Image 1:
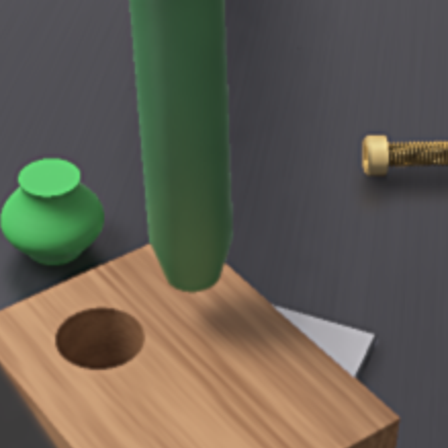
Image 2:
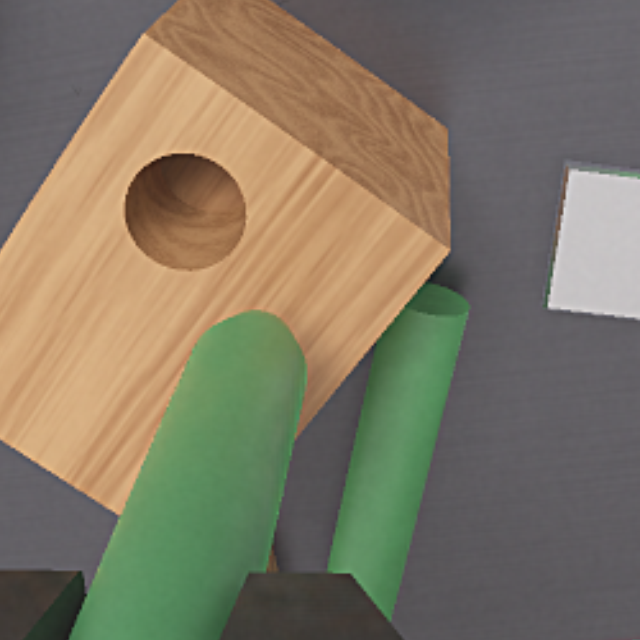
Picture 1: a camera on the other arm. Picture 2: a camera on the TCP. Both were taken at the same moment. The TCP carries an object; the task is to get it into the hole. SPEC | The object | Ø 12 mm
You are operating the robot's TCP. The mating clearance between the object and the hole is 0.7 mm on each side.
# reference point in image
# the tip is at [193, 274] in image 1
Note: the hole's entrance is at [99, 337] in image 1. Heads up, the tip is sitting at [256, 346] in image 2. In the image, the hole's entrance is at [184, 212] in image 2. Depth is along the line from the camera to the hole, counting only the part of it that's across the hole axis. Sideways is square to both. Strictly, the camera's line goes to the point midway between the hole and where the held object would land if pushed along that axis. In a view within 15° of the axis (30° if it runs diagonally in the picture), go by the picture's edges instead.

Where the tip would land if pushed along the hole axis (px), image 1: [193, 318]

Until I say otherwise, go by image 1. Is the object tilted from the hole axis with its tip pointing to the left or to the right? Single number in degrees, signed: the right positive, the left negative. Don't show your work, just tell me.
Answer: +3

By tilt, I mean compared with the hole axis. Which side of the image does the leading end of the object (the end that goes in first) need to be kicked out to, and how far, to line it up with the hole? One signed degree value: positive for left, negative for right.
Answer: 3°
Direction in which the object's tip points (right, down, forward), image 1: [0.10, 0.80, 0.59]
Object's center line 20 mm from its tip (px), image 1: [186, 162]
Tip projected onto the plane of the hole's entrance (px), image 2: [266, 314]

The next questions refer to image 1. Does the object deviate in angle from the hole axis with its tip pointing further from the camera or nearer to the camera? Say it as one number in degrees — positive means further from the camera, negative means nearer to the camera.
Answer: -1

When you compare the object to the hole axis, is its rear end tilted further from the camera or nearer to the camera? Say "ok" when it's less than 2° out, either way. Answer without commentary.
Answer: ok
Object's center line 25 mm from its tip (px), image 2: [222, 451]
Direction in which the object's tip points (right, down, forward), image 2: [0.00, -0.45, 0.89]
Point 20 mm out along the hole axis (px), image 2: [148, 280]

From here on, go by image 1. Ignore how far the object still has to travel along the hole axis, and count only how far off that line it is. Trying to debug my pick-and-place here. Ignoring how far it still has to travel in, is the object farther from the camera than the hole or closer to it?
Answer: Farther

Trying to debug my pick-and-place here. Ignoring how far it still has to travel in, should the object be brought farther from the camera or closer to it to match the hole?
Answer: Closer
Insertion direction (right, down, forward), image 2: [0.00, -0.49, 0.87]
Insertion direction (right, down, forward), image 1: [0.05, 0.80, 0.60]

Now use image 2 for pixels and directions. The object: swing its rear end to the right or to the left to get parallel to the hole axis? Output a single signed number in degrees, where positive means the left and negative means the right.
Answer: -1

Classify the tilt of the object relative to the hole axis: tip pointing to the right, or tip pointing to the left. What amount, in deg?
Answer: Right, 1°
